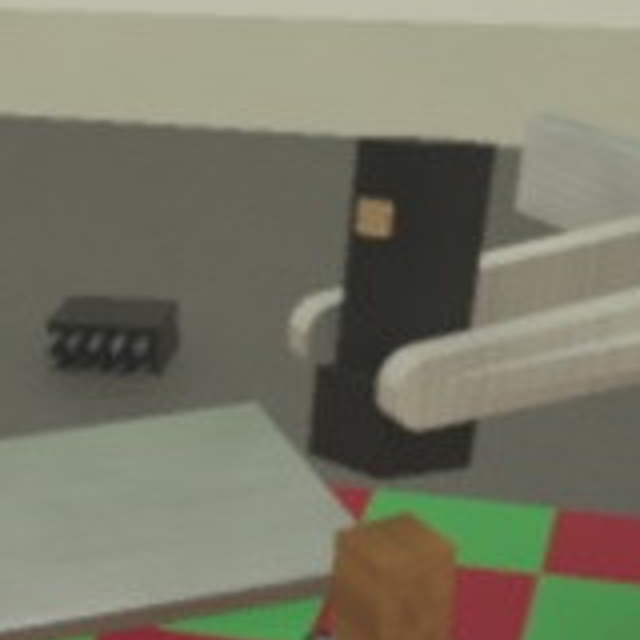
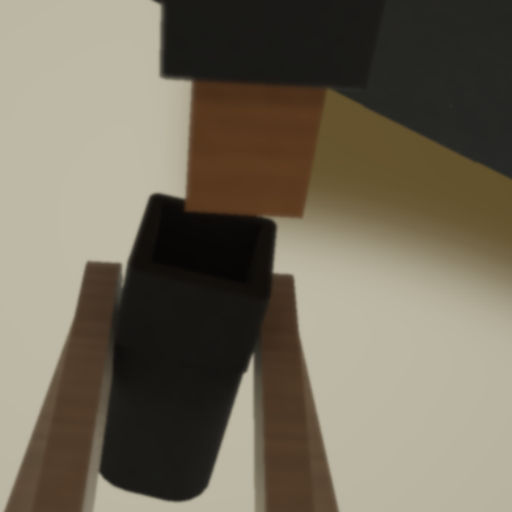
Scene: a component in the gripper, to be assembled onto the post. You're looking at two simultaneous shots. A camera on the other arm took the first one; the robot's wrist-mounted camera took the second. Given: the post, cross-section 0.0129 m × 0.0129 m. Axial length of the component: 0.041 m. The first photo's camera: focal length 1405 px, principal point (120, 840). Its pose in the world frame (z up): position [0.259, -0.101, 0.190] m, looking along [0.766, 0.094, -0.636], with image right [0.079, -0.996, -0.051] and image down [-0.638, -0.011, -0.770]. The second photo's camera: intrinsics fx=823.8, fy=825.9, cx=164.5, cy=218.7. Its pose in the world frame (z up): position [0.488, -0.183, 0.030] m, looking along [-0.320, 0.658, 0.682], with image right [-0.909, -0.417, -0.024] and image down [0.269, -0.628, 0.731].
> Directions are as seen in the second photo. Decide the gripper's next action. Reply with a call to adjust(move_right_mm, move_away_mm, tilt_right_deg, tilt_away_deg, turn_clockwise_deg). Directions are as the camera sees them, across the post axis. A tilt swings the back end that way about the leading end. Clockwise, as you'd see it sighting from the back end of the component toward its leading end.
adjust(3.6, 0.3, 7, 9, 6)

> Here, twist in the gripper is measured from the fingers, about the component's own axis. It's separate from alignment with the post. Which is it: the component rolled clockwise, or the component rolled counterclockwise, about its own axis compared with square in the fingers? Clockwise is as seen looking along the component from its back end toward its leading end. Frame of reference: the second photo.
counterclockwise
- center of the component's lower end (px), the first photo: (387, 460)
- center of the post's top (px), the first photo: (395, 538)
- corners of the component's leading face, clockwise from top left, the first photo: (303, 453), (395, 441), (474, 468), (379, 481)
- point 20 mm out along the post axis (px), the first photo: (405, 406)
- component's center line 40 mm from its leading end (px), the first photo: (425, 151)
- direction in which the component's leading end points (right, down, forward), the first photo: [-0.03, 0.87, 0.49]
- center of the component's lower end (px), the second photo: (206, 241)
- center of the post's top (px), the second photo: (243, 176)
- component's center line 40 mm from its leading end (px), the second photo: (155, 450)
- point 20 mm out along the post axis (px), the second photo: (229, 293)
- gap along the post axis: 10.6 mm
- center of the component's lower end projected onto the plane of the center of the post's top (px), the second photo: (212, 175)
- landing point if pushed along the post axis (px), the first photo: (382, 528)
